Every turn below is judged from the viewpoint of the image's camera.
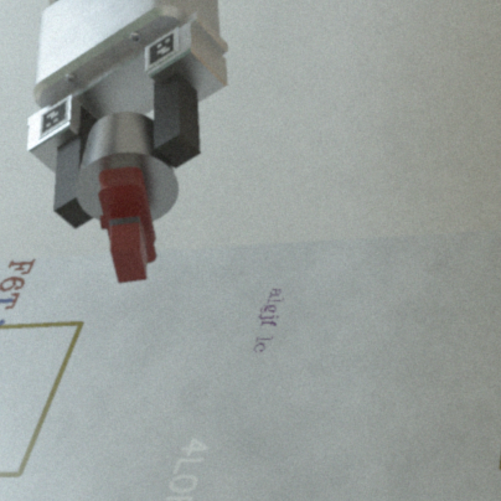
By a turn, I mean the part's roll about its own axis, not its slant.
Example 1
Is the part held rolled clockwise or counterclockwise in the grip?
clockwise
